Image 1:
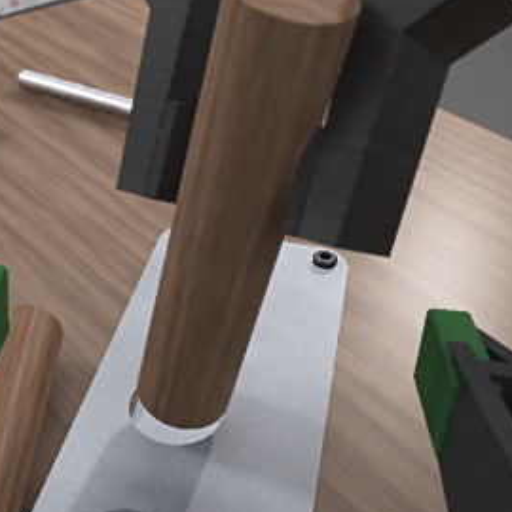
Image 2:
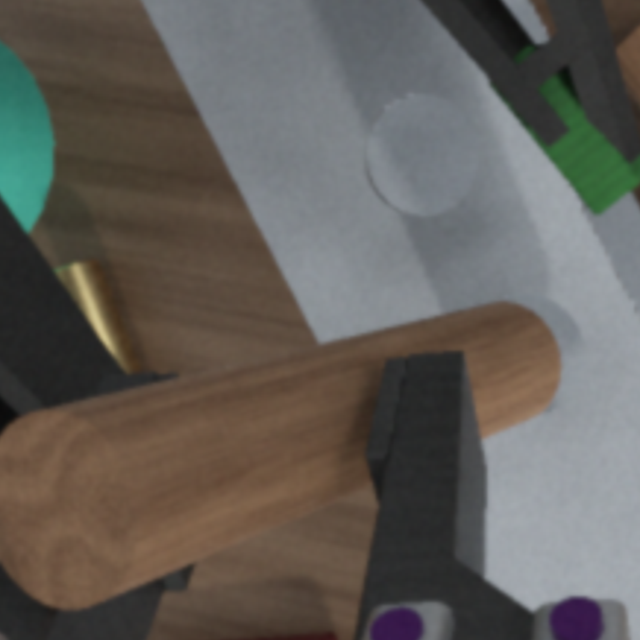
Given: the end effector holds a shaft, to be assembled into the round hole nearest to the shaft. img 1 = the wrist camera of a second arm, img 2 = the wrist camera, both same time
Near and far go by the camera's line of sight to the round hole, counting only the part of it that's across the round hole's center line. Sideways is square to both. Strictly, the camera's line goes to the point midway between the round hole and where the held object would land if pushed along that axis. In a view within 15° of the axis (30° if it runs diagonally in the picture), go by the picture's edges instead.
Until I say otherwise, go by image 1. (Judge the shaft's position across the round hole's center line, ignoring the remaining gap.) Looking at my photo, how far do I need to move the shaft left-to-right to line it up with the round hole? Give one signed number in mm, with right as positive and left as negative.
-1.3 mm

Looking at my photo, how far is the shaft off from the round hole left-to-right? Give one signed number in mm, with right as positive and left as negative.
+1.3 mm

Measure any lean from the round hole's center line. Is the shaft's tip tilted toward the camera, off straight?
No.

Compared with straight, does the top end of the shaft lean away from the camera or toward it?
toward

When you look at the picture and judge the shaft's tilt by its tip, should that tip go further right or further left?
The tip should go further right.
